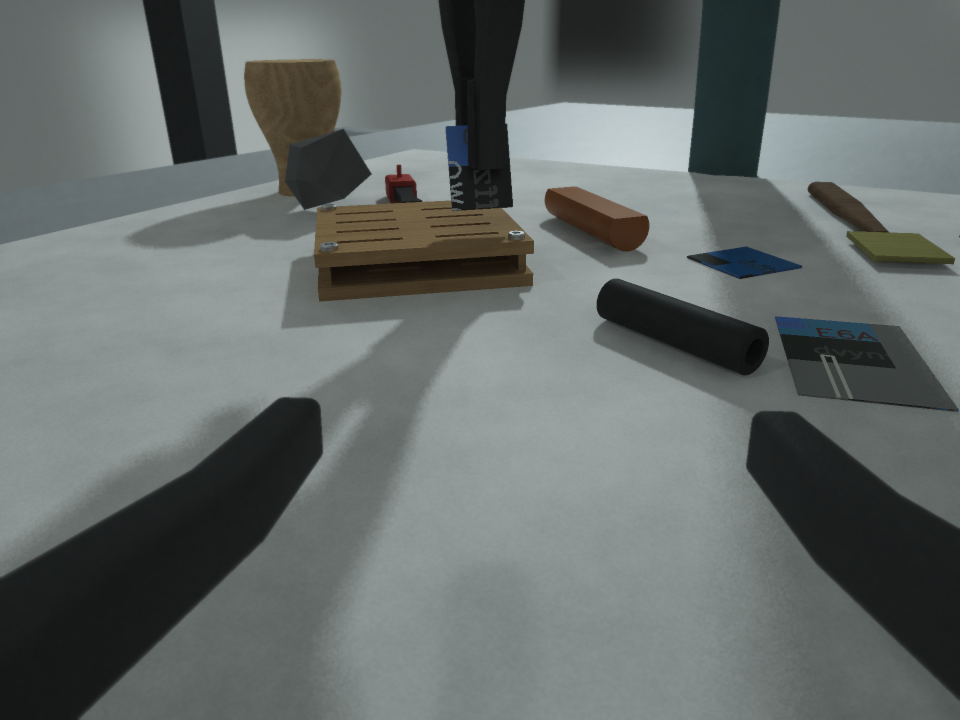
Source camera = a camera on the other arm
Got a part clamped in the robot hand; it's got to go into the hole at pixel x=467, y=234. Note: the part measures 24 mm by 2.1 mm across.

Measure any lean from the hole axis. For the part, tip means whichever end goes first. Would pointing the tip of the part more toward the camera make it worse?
Yes
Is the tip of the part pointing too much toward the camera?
Yes
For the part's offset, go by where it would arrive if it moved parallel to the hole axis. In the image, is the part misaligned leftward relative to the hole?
No
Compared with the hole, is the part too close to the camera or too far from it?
Too far
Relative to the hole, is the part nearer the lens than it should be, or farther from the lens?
Farther
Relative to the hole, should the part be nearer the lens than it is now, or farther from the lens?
Nearer
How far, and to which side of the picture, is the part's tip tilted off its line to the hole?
3.7° to the right
